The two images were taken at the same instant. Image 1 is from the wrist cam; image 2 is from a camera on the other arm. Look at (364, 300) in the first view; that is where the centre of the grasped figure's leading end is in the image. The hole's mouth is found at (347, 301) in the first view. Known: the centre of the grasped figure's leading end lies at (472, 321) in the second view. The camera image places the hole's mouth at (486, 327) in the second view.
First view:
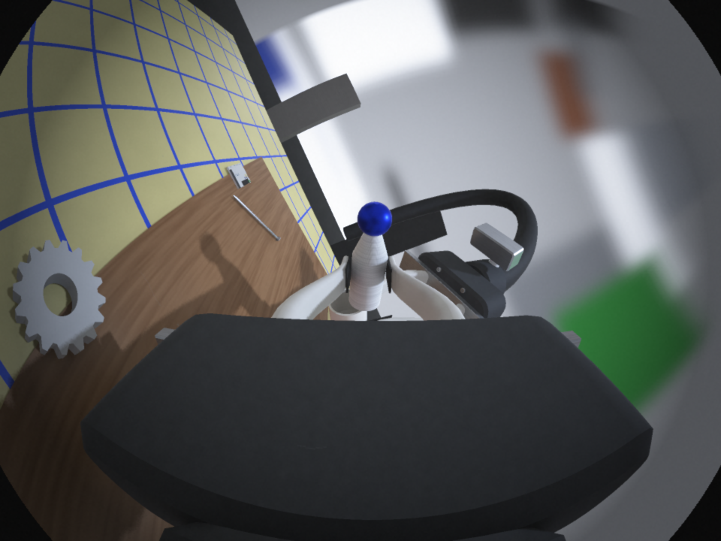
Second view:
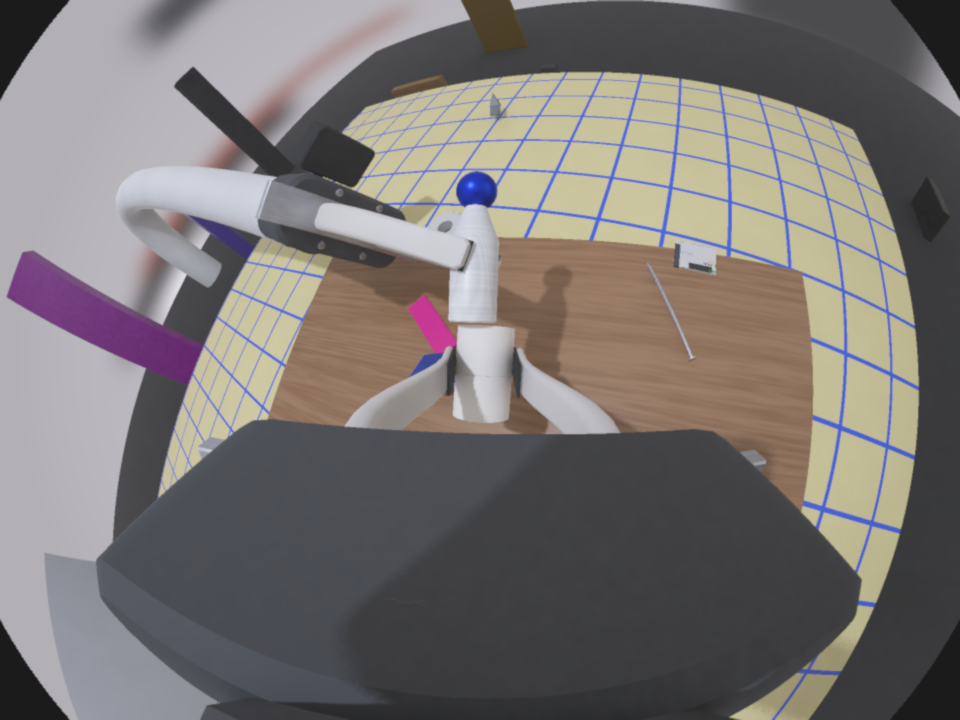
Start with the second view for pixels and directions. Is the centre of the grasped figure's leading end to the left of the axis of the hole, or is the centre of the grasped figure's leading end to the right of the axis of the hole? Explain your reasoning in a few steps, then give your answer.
Leading end at (472, 321), hole at (486, 327)
Gap along the axis ≈ 1.5 mm
Pushed straight in, it lands at (472, 325)
Its miss has a component of 14.3 px to the left
Scale that way ≈ 2.17 px/mm
Offset = 14.3 / 2.17 = 6.6 mm
Answer: Left

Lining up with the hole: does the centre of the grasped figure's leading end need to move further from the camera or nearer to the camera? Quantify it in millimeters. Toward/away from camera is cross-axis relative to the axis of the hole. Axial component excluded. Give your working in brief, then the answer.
The second view: leading end at (472, 321), hole at (486, 327)
The first view: leading end at (364, 300), hole at (347, 301)
Let g be the gap along the axis, d the offset away from the second view's camera, and s the offset to the right in the second view
s ≈ -6.6 mm
In the second view it looks 2.0 mm out along the axis: 1.0 g - 0.05 d = 2.0
In the first view it looks 11.6 mm across the axis (right is positive): -0.91 d - 0.42 s = 11.6
Solving: g = 1.5 mm, d = -9.7 mm
Answer: 9.7 mm further

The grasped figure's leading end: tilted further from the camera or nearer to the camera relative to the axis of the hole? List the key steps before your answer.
Leading end at (472, 321)
50 mm back along its center line: (476, 212)
If it were straight, that would be at (479, 216)
The difference has a component of 3.8 px nearer to the camera
At about 0.79 px/mm, that's 3.8 / 0.79 = 4.8 mm
Its back end leans asin(4.8 / 50) = 6° that way, so its leading end points further from the camera
Answer: Further

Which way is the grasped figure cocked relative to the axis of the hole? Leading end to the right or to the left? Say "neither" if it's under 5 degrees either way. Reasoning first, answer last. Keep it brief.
Leading end at (472, 321)
50 mm back along its center line: (476, 212)
If it were straight, that would be at (479, 216)
The difference has a component of 3.4 px to the left
At about 2.18 px/mm, that's 3.4 / 2.18 = 1.6 mm
Its back end leans asin(1.6 / 50) = 2° that way, so its leading end points to the right
Answer: neither
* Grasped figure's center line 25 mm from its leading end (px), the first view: (368, 271)
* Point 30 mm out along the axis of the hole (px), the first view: (345, 266)
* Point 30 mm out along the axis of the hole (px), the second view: (490, 265)
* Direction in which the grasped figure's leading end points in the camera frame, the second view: [-0.03, 0.99, 0.14]
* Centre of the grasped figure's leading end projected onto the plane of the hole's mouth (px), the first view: (364, 302)
